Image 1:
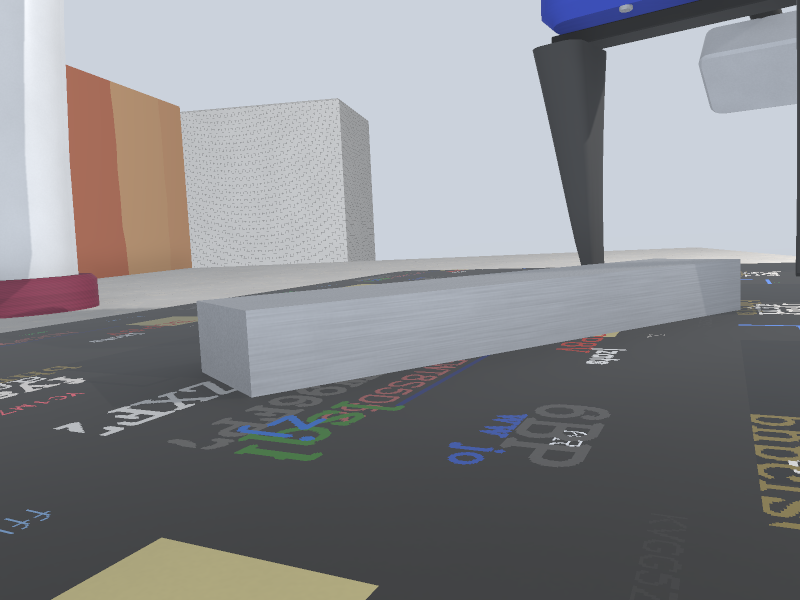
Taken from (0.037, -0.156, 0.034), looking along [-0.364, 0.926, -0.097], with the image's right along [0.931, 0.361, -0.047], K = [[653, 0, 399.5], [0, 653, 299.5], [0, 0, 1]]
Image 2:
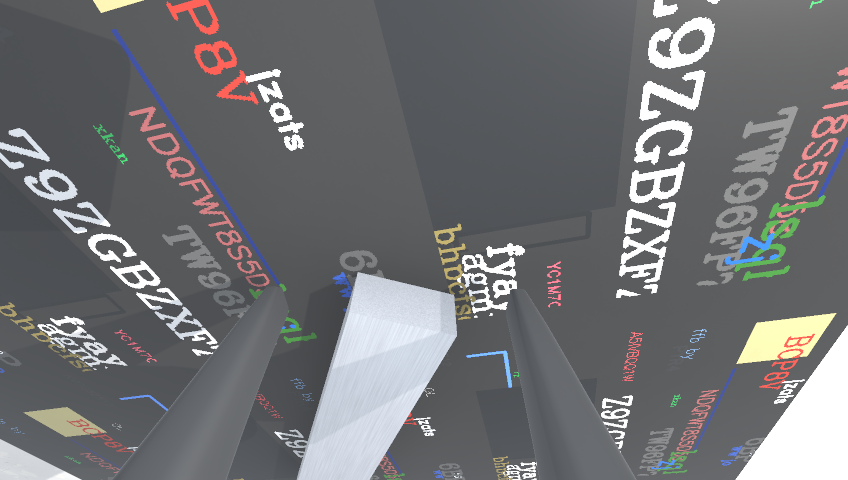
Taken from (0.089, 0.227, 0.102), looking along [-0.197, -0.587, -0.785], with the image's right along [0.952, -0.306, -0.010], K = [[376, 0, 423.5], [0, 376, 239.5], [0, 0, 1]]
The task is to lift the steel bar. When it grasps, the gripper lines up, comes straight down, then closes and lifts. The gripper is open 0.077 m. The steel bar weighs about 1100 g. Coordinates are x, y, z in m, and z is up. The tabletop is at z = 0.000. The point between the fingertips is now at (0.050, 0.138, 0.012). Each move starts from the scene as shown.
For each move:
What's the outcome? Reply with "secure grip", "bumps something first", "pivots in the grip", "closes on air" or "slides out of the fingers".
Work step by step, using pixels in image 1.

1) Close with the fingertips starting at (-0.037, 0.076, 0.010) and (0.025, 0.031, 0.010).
Open fingertips: (442, 297) and (610, 312)
Their height above the table: 0.010 m
Way in: clear.
The fingers overlap it by 0.009 m from their tips.
Width at the pads: 0.037 m
Once gripped, the pads press on it head-on.
Weight: about 1100 g
Center of mass: (516, 306), 0.001 m horizontally from the middle of where it's gripped
The pads can hold that.
Answer: secure grip

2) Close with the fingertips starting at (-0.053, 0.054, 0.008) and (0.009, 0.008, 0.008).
Open fingertips: (380, 311) and (537, 333)
Their height above the table: 0.008 m
Way in: clear.
The fingers overlap it by 0.011 m from their tips.
Width at the pads: 0.037 m
Once gripped, the pads press on it head-on.
Weight: about 1100 g
Center of mass: (516, 306), 0.028 m horizontally from the middle of where it's gripped
That's more twist than the pads can resist.
Answer: pivots in the grip

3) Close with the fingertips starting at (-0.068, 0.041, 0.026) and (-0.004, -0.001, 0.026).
Open fingertips: (322, 264) and (477, 266)
Their height above the table: 0.026 m
Way in: clear.
Between the pads: nothing. They close 0.006 m short of it.
Answer: closes on air

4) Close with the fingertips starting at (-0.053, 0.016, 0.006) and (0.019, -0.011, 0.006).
Open fingertips: (331, 334) and (568, 357)
Their height above the table: 0.006 m
Way in: a finger hits the steel bar at (308, 291).
Answer: bumps something first

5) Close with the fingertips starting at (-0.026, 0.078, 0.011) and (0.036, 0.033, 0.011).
Open fingertips: (472, 295) and (653, 309)
Their height above the table: 0.011 m
Way in: clear.
The fingers overlap it by 0.008 m from their tips.
Width at the pads: 0.037 m
Once gripped, the pads press on it head-on.
Weight: about 1100 g
Center of mass: (516, 306), 0.008 m horizontally from the middle of where it's gripped
The pads can hold that.
Answer: secure grip
